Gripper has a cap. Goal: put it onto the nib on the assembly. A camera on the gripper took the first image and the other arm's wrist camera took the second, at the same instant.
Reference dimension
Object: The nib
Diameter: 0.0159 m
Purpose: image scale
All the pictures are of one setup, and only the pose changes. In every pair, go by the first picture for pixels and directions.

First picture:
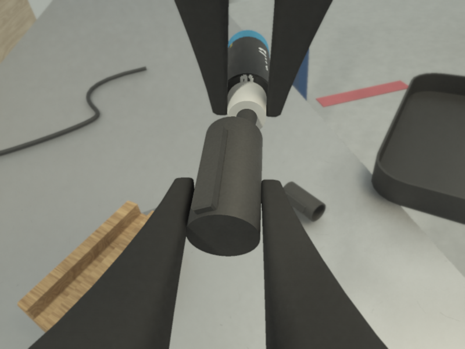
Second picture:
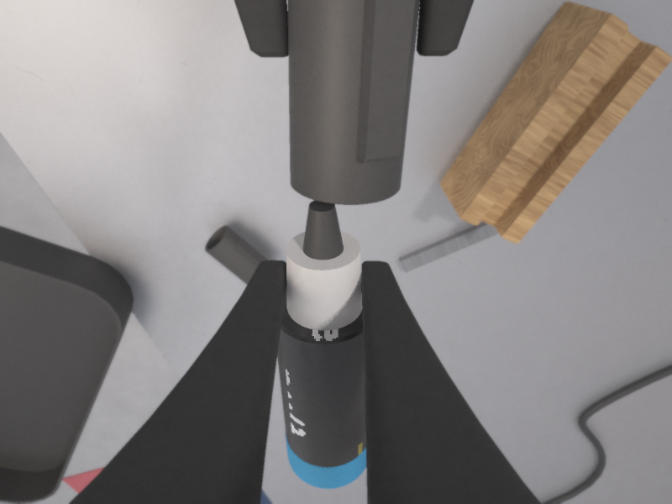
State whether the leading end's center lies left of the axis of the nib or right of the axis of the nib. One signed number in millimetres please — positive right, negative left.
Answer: -4.2
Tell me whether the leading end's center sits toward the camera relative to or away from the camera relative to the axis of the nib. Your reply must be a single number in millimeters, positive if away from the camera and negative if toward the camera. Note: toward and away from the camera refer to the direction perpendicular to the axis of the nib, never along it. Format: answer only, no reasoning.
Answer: 0.2
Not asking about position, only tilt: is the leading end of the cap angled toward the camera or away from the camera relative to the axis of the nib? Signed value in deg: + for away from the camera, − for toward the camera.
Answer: -6
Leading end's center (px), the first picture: [234, 139]

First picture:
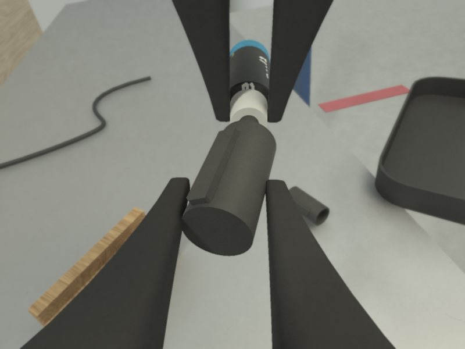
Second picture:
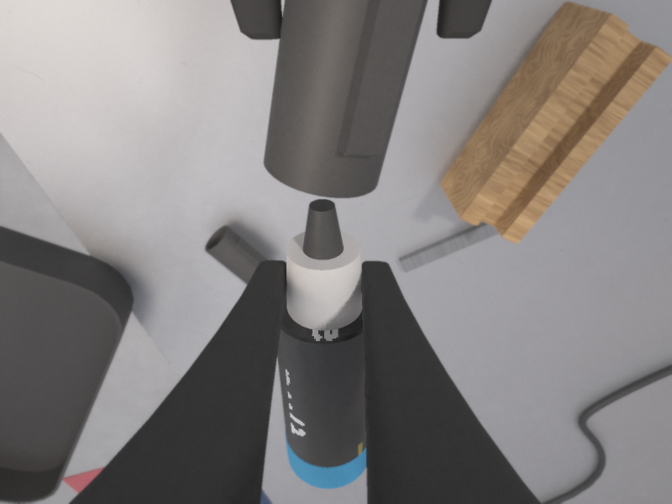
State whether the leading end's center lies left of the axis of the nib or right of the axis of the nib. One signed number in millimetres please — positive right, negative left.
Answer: -0.1
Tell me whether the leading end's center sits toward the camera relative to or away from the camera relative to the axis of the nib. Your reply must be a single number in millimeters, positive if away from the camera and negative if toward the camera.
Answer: -2.4
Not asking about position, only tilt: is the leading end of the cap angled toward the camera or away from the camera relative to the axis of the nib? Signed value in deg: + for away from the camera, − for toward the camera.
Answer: -2
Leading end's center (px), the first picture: [248, 144]

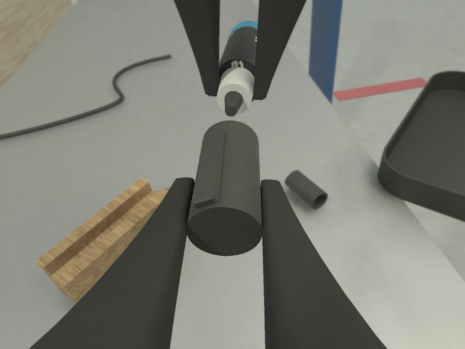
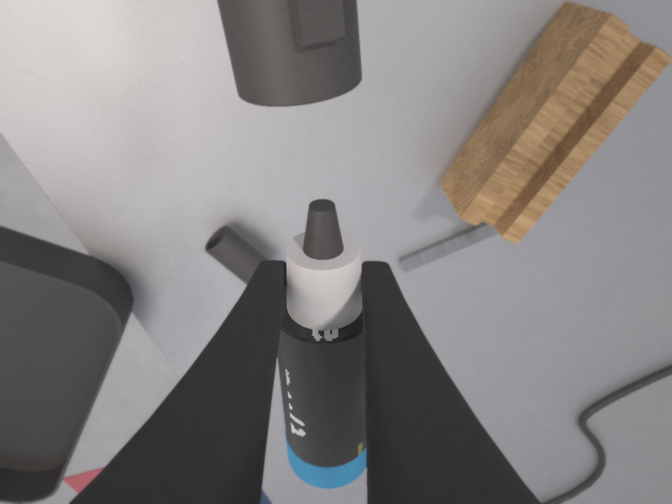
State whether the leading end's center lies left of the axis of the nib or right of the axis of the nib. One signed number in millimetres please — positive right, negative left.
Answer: 2.8
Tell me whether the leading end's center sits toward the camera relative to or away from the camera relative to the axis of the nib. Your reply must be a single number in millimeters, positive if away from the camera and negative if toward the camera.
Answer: -0.7
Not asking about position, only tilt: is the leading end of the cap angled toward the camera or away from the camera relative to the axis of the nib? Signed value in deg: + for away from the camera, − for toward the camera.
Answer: 2
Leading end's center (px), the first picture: [230, 144]

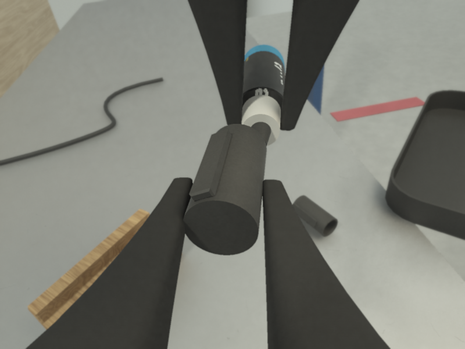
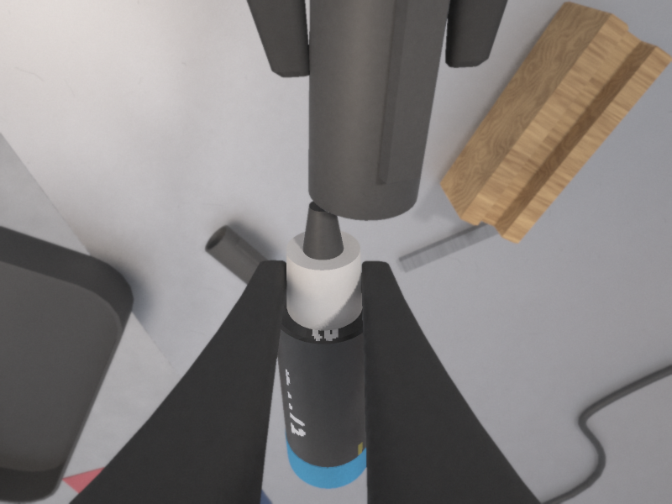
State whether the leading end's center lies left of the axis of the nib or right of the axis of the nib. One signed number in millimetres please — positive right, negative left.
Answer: -7.3
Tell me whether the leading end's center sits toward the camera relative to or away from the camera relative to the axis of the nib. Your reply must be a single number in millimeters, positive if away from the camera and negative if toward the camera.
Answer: 0.4
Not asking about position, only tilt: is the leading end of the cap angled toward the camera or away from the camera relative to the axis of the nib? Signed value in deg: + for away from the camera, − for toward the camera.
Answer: 2
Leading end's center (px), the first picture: [238, 148]
